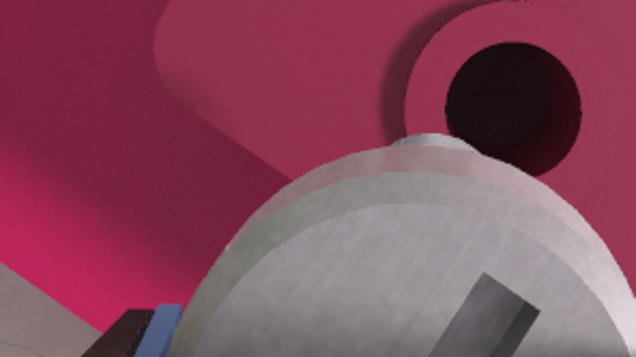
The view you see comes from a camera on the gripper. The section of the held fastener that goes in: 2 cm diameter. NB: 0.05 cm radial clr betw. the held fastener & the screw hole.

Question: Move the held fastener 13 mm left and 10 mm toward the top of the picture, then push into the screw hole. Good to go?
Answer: Not yet. That move goes the wrong way. Swing the held fastener's tail end 2° toward the top of the picture, pivoting on its tip. Move the held fastener 13 mm right and 10 mm toward the top of the picture. Then guide it straight in.
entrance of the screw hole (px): [513, 110]
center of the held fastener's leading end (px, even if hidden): [430, 206]
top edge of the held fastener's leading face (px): [430, 136]
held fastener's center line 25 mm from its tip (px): [427, 243]
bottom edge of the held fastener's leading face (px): [430, 276]
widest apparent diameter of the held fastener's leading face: 140 px
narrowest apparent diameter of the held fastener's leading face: 136 px
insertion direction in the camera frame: [0.00, 0.14, 0.99]
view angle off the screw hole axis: 5°

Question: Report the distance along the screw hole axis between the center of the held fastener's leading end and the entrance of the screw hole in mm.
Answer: Unclear when looking along the axis: probably 26 to 53 mm. A look from the side would help.
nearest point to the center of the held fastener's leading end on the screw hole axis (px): [528, 129]
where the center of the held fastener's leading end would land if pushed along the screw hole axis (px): [428, 177]
